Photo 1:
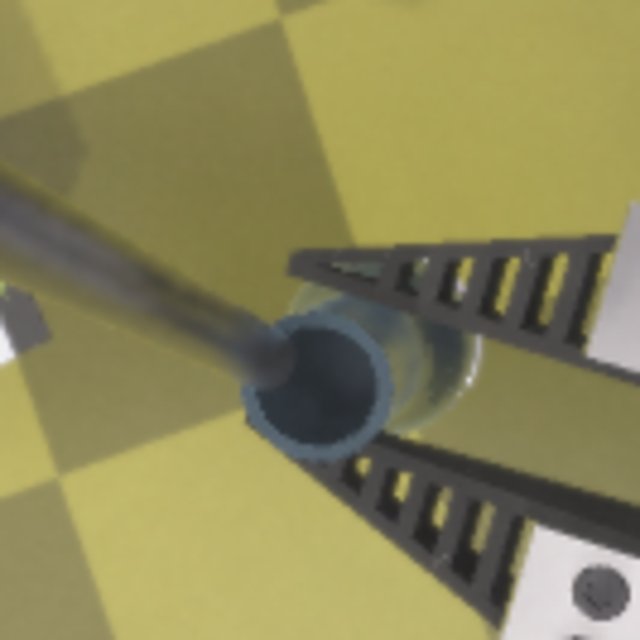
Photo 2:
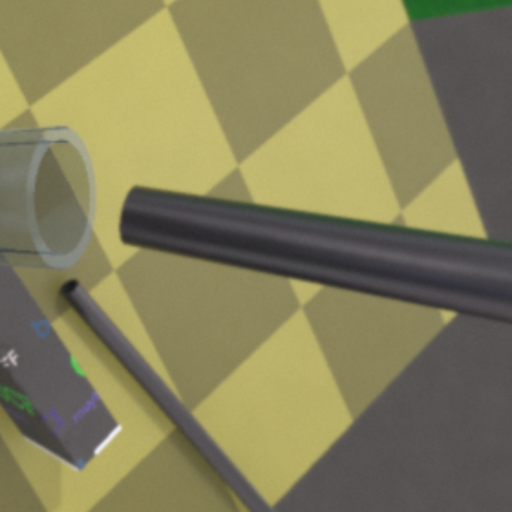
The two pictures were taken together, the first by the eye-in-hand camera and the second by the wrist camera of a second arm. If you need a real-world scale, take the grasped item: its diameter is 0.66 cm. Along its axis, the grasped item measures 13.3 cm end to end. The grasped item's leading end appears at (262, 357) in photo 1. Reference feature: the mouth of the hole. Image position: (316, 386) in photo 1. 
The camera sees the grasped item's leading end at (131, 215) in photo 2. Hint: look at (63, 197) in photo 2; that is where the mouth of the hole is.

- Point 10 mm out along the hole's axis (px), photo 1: (301, 395)
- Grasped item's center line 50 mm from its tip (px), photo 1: (147, 298)
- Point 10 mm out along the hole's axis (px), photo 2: (156, 197)

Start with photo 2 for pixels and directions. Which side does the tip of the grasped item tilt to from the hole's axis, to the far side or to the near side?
Near side

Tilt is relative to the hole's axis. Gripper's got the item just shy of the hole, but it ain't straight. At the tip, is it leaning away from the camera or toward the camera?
Toward
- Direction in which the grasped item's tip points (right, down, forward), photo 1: [0.37, 0.17, 0.91]
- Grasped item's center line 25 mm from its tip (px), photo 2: (414, 265)
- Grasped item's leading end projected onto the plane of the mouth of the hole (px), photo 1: (270, 353)

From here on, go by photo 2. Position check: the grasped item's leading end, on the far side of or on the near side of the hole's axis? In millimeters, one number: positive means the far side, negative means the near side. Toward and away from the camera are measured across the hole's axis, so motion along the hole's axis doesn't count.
5.3

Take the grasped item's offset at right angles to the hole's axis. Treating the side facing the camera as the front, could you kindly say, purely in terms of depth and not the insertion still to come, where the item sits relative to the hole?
Behind it
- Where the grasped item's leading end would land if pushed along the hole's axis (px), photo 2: (86, 214)

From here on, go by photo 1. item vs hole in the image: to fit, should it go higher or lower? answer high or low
low

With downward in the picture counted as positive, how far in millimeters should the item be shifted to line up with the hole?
+3.2 mm
